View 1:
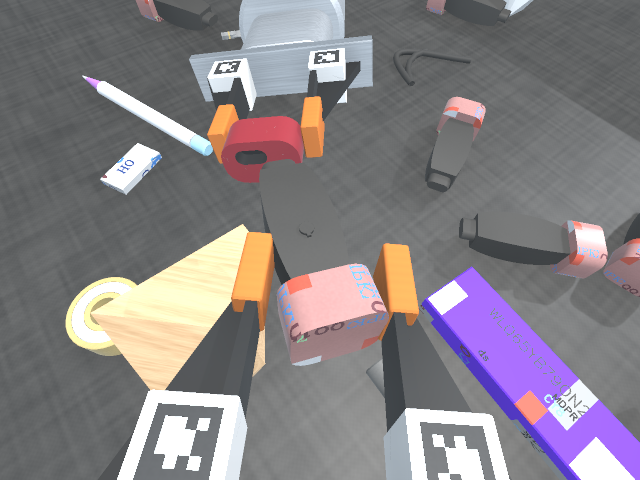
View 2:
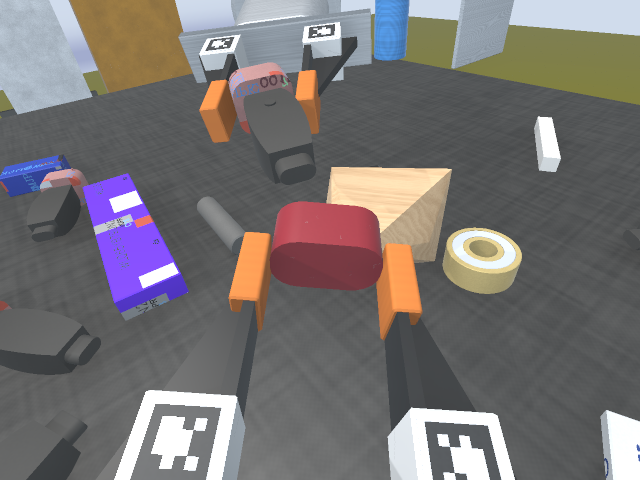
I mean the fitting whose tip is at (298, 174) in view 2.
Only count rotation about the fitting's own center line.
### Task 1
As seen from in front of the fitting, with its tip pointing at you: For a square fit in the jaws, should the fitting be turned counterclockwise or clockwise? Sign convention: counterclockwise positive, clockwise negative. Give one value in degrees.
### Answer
2
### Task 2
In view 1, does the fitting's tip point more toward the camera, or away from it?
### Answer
Away
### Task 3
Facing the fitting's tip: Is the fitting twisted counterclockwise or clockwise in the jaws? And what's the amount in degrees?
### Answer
2° clockwise
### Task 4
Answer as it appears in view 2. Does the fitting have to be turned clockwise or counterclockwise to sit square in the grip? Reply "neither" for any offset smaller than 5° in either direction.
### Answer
neither
